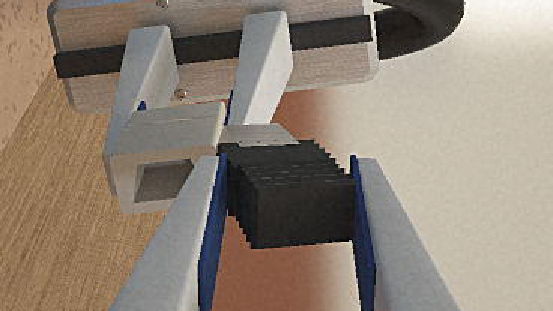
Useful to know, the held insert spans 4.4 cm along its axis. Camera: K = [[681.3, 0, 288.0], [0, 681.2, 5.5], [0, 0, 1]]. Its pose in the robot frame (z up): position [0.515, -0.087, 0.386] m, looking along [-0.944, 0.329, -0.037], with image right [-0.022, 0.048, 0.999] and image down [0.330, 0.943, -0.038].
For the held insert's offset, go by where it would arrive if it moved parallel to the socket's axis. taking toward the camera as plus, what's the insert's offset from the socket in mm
+20 mm
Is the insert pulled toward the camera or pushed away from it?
pulled
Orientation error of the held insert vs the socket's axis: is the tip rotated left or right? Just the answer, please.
Left
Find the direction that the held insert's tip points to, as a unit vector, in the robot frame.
[-0.93, 0.21, -0.32]
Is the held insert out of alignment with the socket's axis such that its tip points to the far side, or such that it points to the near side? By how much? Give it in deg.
Far side, 15°
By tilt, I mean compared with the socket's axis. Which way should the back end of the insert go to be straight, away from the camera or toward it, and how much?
Away from the camera, 15 degrees.
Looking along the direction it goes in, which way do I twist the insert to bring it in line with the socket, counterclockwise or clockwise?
Twist it 12° counterclockwise.
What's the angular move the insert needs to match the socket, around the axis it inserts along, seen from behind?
12 degrees counterclockwise
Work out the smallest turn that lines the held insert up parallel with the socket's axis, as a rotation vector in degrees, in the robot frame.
[0, 18, 10]
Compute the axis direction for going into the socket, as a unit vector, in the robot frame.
[-1.00, 0.03, -0.02]
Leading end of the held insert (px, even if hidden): [250, 144]
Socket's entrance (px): [167, 180]
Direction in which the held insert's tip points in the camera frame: [-0.29, -0.10, 0.95]
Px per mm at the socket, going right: 3.9
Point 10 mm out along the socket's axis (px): [160, 202]
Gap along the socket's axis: 8 mm
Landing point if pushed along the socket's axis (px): [252, 128]
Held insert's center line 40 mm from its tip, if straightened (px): [237, 251]
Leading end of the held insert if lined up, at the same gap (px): [161, 198]
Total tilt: 20°
